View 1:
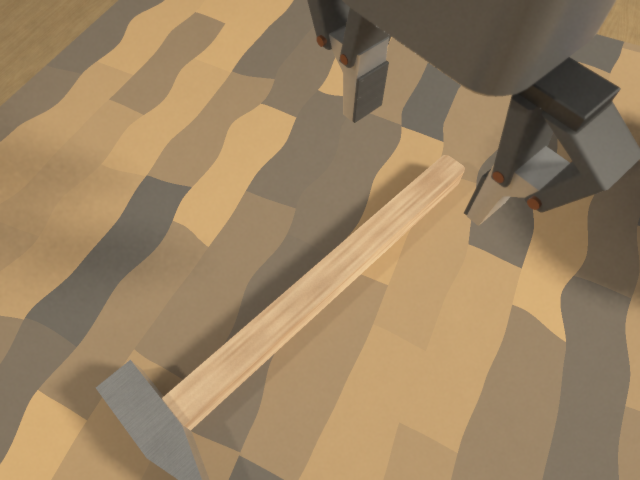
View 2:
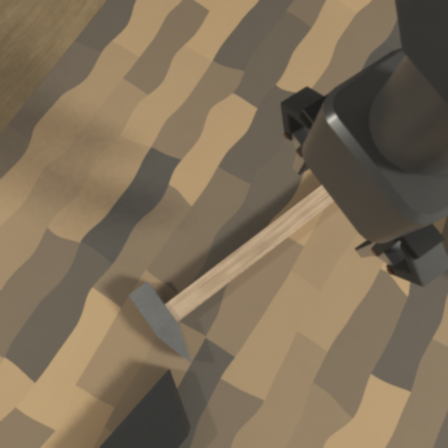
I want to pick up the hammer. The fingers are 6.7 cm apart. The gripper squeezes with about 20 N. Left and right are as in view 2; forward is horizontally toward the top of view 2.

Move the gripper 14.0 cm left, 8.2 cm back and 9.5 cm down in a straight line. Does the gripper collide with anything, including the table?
Yes
